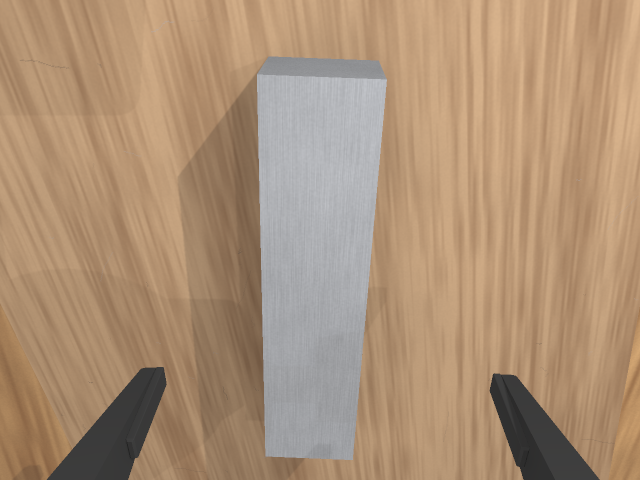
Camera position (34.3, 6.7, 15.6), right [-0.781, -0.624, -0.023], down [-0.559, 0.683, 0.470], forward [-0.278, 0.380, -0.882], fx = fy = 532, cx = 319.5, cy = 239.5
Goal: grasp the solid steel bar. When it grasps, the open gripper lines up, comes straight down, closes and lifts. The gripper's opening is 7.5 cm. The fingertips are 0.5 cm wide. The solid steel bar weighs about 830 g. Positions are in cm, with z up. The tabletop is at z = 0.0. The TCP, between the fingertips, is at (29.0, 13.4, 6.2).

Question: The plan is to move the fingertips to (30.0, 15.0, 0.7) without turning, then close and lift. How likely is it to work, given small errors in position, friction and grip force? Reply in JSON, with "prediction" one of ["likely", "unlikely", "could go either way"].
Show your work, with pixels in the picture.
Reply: Open fingertips: (159, 269) and (387, 273)
Their height above the table: 0.7 cm
Way in: clear.
The fingers overlap it by 1.9 cm from their tips.
Width at the pads: 3.0 cm
Once gripped, the pads press on it head-on.
Weight: about 830 g
Center of mass: (315, 281), 0.1 cm horizontally from the middle of where it's gripped
The pads can hold that.
Answer: {"prediction": "likely"}
